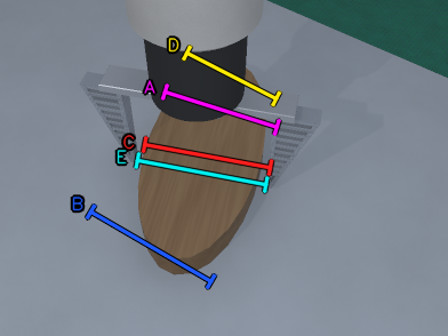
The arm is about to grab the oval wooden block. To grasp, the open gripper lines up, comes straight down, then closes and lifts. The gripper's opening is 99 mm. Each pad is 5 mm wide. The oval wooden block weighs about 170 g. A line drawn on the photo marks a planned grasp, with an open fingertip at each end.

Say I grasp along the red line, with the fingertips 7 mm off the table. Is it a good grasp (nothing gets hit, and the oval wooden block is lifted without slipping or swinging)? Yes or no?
Yes
